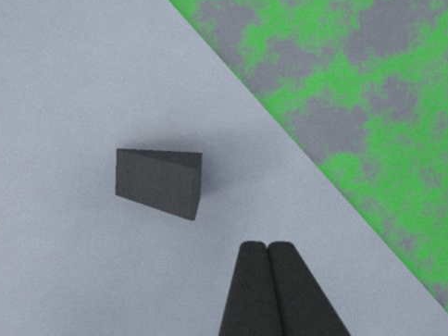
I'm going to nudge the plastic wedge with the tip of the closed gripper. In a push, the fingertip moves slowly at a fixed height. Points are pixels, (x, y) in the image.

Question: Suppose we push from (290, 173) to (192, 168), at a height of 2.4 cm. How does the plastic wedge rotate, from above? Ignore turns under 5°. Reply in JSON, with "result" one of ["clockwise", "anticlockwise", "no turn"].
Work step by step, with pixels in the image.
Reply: In the image, it goes mostly left.
The center of mass is at (167, 179). Projected to the push's height, it's at (163, 186).
The push's line passes above the center of mass.
Pushing left, above the center of mass, turns it counterclockwise.
Answer: {"result": "anticlockwise"}
